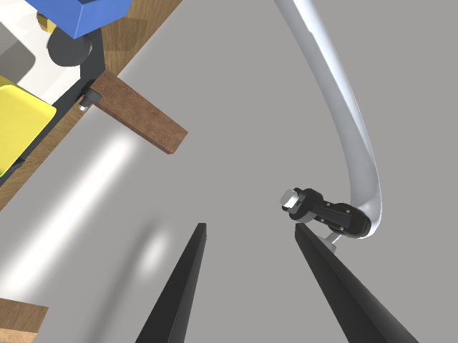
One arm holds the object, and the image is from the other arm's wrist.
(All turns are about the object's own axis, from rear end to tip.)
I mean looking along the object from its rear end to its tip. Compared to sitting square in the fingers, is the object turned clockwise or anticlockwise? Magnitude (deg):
anticlockwise, 19°
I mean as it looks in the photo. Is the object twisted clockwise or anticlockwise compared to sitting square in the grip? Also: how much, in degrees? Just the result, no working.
clockwise, 19°
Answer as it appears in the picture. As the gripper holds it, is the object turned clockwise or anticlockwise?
clockwise
